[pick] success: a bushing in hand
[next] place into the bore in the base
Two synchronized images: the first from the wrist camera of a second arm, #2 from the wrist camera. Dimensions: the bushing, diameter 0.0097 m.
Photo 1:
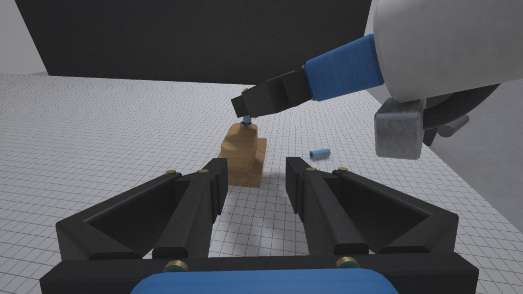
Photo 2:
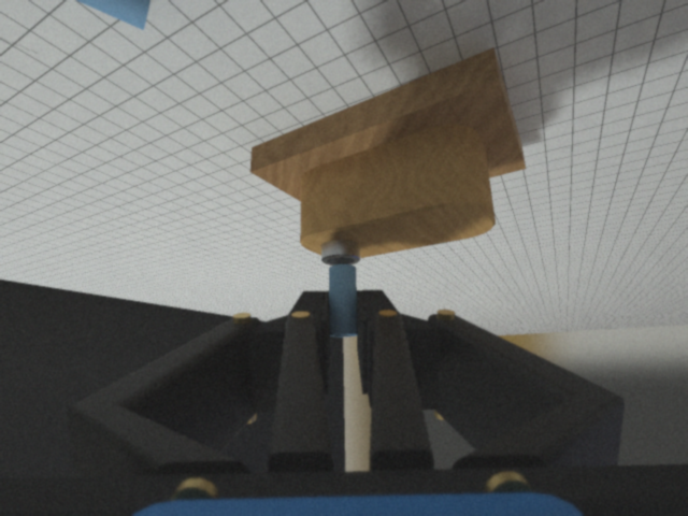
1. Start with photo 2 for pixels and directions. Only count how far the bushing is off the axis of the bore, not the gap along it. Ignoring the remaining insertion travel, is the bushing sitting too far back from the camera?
No.
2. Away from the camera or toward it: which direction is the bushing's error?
Toward the camera.
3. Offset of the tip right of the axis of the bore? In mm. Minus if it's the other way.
+1
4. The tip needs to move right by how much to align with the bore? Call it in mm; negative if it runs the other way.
-1
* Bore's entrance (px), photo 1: (245, 122)
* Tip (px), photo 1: (247, 121)
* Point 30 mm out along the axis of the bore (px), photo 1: (245, 98)
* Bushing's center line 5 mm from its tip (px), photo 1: (247, 117)
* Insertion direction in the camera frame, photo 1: [-0.01, 0.88, 0.48]
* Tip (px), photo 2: (342, 268)
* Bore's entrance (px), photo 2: (340, 261)
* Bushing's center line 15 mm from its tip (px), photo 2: (343, 310)
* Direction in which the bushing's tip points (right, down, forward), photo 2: [-0.02, -0.96, 0.29]
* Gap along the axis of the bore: 3 mm
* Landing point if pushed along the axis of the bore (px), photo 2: (342, 258)
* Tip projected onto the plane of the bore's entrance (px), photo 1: (247, 123)
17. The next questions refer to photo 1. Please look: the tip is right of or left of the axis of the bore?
Right
